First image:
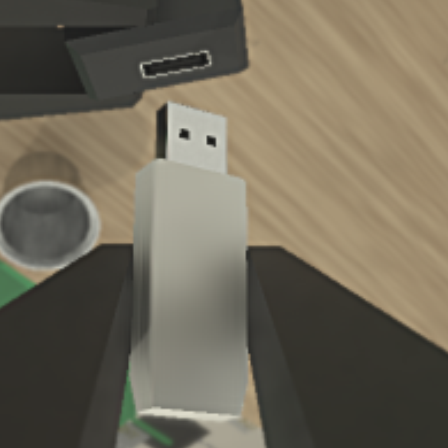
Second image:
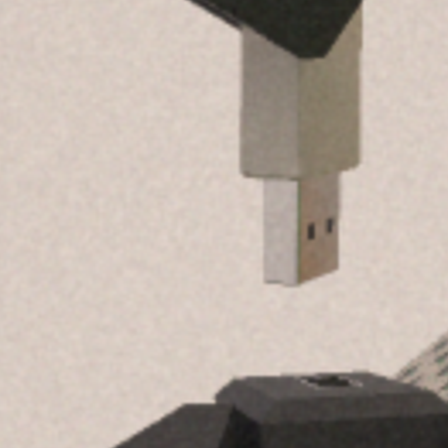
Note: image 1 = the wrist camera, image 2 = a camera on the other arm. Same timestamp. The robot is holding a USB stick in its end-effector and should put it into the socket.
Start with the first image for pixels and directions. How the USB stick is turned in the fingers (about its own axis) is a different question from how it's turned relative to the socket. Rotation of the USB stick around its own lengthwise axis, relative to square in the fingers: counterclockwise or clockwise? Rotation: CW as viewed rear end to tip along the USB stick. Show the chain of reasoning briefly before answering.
Across its tip, its midline runs from [161, 105] to [220, 121]
Square in the fingers, that would run from [157, 113] to [225, 113]
So it's rolled about 29° clockwise
=> clockwise
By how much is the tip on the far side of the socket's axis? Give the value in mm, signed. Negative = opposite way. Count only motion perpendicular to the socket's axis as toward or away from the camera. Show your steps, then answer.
The first image: tip at [191, 113], socket at [175, 64]
The second image: tip at [301, 276], socket at [329, 381]
Let g be the gap along the axis, d the offset away from the first image's camera, and s the offset to the right in the first image
s ≈ 1.3 mm
In the first image it looks 9.0 mm out along the axis: 0.85 g + 0.52 d = 9.0
In the second image it looks -2.8 mm across the axis (right is positive): 0.98 d - 0.2 s = -2.8
Solving: g = 12.2 mm, d = -2.6 mm
=> -2.6
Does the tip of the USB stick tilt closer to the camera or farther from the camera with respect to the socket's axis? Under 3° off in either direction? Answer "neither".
neither
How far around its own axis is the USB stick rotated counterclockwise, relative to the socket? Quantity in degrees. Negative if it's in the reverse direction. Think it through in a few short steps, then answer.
Across its tip, its midline runs from [161, 105] to [220, 121]
Matched to the socket, that would run from [158, 114] to [225, 112]
So it's rolled about 36° clockwise
=> -36
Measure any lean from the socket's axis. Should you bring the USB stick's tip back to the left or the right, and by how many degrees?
The left, 9°
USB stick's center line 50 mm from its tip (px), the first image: [189, 396]
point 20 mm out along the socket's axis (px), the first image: [192, 160]
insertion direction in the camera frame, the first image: [-0.15, -0.89, 0.44]
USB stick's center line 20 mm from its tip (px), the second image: [303, 102]
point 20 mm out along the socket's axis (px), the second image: [324, 207]
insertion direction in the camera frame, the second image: [0.03, 1.00, 0.02]
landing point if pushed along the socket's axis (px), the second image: [304, 381]
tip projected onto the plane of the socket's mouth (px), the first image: [181, 56]
